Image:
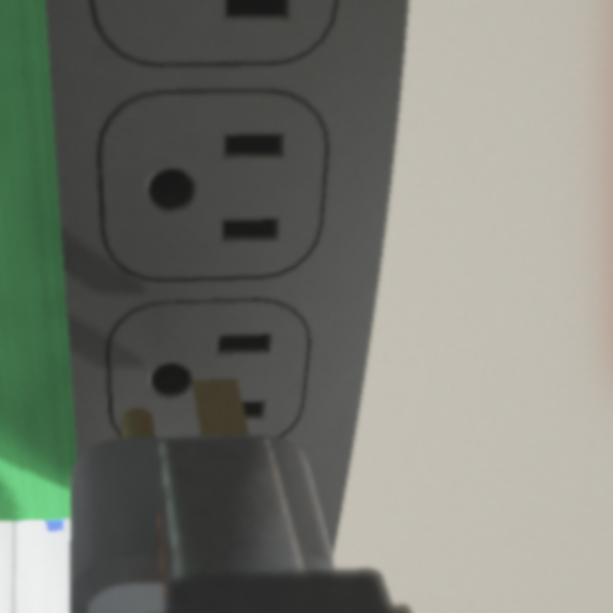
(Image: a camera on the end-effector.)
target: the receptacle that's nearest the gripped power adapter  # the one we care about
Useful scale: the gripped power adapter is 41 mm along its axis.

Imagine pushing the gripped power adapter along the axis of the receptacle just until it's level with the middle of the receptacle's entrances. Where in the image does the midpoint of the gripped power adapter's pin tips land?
(172, 381)
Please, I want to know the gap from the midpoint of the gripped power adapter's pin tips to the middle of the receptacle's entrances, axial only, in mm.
8.9 mm
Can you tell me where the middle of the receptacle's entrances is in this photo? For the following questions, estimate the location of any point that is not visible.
(208, 379)
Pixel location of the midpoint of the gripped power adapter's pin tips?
(177, 417)
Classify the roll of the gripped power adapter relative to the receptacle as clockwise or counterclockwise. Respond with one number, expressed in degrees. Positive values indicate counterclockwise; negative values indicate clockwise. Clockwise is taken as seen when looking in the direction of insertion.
-1
